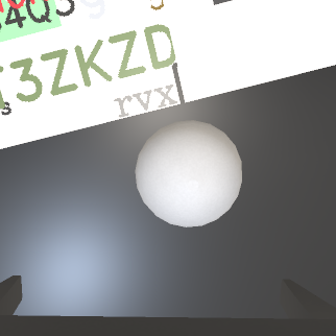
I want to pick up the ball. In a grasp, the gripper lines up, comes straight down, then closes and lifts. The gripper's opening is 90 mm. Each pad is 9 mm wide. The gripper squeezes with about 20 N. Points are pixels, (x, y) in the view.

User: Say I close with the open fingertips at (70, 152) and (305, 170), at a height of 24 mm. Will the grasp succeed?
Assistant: Yes.
